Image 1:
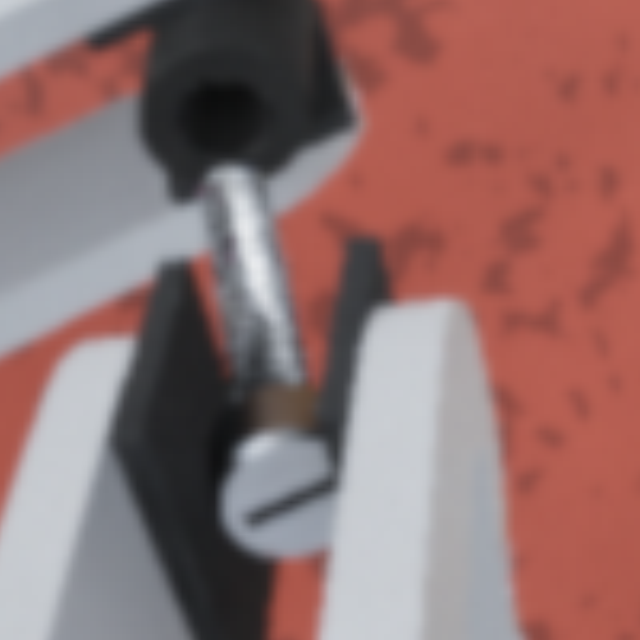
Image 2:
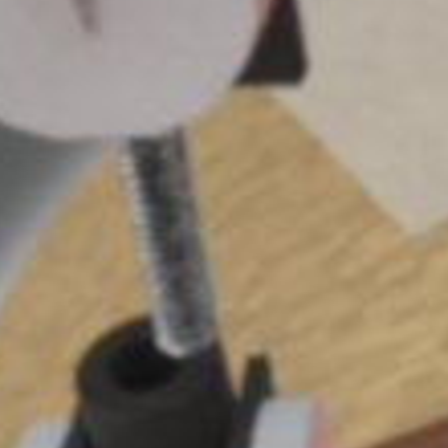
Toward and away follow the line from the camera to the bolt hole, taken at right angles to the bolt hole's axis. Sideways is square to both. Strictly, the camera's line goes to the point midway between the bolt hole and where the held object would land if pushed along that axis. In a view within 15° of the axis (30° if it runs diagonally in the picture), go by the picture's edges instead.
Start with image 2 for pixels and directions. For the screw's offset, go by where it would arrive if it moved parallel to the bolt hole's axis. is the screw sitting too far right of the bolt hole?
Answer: yes
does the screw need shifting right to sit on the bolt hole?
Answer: no
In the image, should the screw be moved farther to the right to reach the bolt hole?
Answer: No
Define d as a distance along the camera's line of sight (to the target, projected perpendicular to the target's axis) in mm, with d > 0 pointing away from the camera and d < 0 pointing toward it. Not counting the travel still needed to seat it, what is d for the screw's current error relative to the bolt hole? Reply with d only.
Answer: -2.3
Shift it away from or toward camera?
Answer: Away
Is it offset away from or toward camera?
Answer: Toward
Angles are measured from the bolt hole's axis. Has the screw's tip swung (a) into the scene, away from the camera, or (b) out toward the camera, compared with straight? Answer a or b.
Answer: b
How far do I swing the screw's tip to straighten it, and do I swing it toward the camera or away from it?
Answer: 7°, away from the camera
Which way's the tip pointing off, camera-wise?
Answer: Toward the camera.
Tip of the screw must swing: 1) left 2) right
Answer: 2
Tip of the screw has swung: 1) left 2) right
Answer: 1
